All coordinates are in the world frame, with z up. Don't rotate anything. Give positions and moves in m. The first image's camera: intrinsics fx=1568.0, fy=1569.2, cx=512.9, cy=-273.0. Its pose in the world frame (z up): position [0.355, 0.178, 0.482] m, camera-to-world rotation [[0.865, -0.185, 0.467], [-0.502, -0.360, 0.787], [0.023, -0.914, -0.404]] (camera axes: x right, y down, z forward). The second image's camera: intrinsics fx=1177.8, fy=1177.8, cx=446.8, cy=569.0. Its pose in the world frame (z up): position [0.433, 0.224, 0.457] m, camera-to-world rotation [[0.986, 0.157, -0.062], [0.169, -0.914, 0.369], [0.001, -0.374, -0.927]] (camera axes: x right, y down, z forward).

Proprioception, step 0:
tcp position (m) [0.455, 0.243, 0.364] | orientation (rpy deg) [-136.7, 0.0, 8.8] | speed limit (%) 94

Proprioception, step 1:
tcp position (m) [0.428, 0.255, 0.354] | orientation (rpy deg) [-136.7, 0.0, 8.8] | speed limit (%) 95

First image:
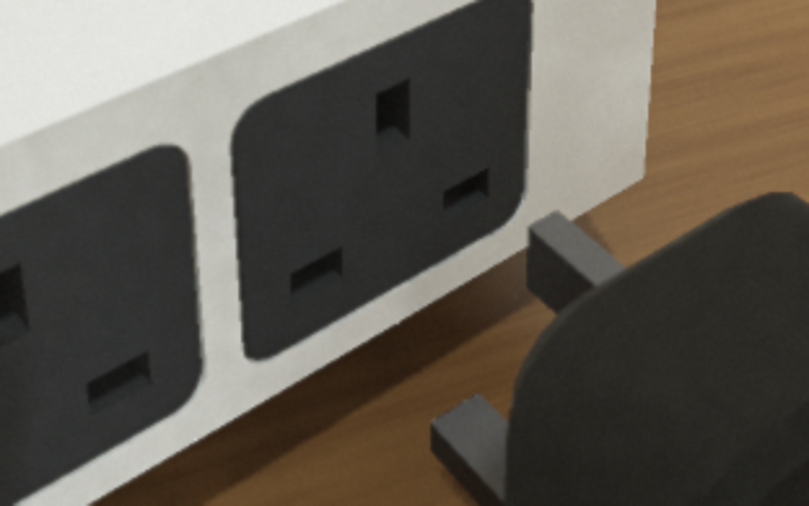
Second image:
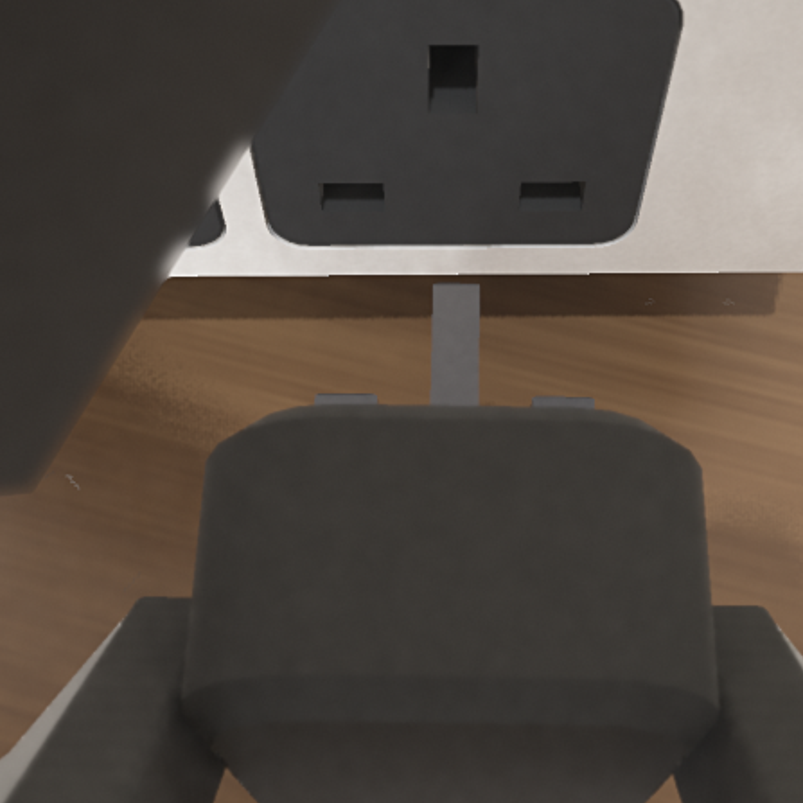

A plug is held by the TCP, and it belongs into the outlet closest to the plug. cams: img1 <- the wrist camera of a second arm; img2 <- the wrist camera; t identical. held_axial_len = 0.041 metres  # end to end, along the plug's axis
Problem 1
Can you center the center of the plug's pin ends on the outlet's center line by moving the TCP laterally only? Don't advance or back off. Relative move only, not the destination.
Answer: [0.000, 0.000, 0.001]

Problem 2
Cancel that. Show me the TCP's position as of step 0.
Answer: [0.455, 0.243, 0.364]
